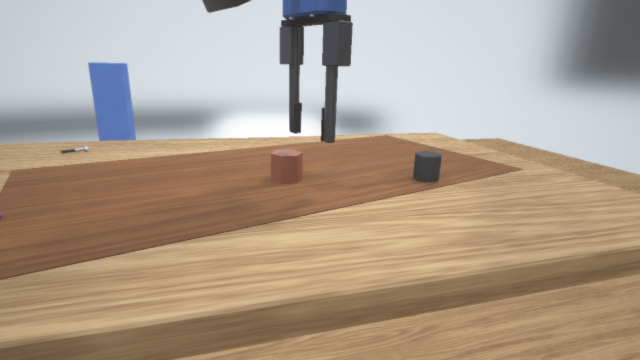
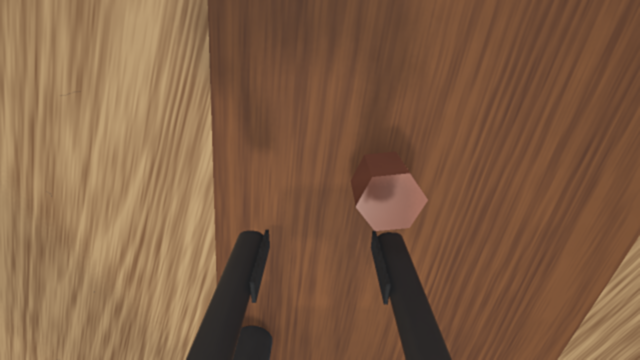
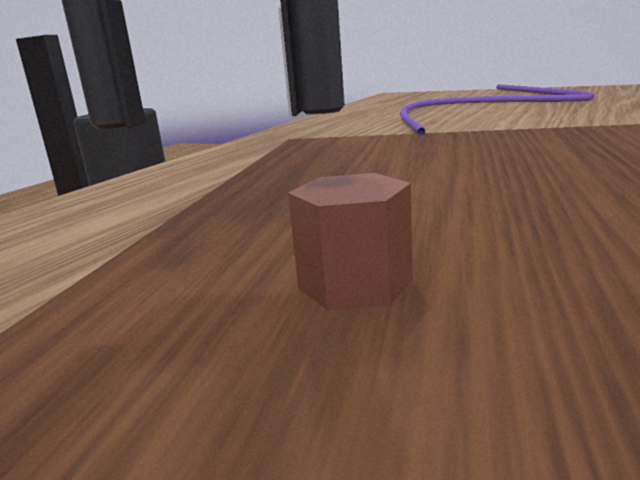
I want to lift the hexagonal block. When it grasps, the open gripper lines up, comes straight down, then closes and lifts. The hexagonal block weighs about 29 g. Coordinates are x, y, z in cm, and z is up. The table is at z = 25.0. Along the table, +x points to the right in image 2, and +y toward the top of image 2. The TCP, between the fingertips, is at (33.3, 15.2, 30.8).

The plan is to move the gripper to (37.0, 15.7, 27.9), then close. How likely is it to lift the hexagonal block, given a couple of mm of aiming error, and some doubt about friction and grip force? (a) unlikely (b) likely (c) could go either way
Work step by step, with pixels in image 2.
Open fingertips: (346, 199) and (433, 200)
Their height above the table: 2.9 cm
Way in: clear.
The fingers overlap it by 0.5 cm from their tips.
Width at the pads: 3.7 cm
Once gripped, the pads press on it head-on.
Weight: about 29 g
Center of mass: (385, 189), 0.0 cm horizontally from the middle of where it's gripped
The pads can hold that.
Answer: b
